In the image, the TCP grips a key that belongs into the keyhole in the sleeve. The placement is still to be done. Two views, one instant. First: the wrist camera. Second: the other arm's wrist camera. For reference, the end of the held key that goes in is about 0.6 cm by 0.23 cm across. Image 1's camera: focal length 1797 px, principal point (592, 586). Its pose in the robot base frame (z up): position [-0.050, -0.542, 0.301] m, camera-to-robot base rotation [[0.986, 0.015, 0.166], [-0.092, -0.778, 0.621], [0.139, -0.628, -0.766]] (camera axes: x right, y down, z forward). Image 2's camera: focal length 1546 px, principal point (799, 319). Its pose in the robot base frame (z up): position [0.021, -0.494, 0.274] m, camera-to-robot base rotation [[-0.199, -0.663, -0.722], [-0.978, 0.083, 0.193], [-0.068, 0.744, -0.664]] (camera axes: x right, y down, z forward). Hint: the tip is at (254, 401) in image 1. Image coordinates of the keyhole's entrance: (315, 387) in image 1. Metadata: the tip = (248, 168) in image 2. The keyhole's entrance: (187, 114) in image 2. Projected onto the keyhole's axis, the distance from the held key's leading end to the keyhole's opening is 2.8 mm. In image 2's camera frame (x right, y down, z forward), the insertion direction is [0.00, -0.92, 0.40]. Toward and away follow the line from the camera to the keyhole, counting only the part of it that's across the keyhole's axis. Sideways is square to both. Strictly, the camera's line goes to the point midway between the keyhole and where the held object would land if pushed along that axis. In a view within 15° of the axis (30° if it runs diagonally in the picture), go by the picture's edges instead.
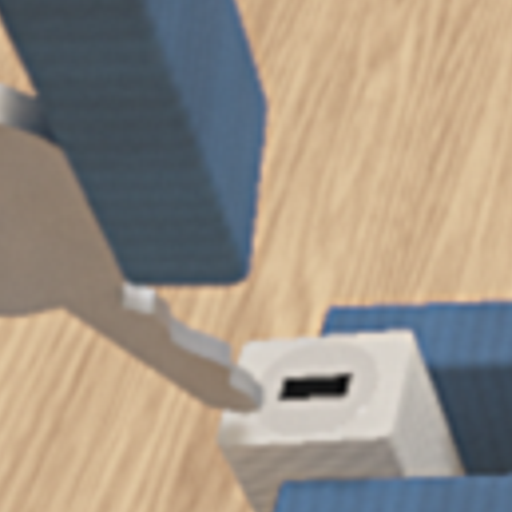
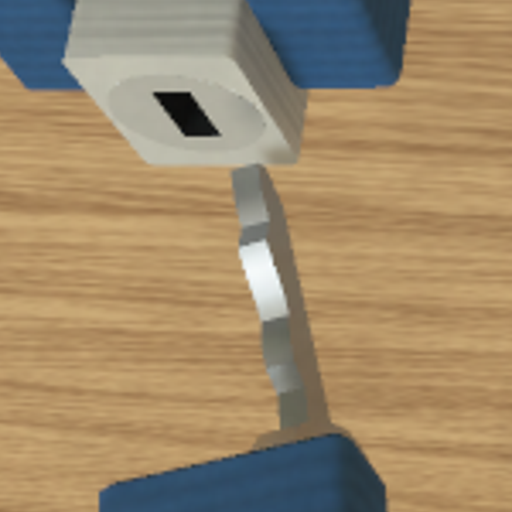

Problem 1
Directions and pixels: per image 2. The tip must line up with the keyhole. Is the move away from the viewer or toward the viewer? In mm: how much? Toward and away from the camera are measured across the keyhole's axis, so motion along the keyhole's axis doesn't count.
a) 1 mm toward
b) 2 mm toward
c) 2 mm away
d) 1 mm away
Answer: b
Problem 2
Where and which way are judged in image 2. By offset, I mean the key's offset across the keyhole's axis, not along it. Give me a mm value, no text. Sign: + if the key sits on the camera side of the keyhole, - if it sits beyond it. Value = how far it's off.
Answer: -2
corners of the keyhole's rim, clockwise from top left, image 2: (151, 92), (190, 92), (221, 135), (184, 135)
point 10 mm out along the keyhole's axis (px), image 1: (280, 309)
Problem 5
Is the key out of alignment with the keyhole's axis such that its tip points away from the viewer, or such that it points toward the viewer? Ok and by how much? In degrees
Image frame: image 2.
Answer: toward, 9°
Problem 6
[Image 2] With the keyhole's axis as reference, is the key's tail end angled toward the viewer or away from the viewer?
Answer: away
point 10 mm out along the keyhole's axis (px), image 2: (167, 225)
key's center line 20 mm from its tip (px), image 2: (299, 404)
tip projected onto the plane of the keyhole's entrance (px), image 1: (265, 421)
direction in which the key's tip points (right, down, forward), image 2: [-0.25, -0.96, 0.13]
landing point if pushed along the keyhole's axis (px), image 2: (253, 139)
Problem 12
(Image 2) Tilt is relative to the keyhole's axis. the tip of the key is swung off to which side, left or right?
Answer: left
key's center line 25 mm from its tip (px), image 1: (59, 262)
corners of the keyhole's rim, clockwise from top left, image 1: (283, 377), (353, 373), (347, 398), (277, 402)
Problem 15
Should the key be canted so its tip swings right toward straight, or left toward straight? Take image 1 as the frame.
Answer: Left
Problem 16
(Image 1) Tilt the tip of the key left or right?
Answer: Left
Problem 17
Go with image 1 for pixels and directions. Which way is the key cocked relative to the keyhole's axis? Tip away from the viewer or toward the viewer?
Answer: away
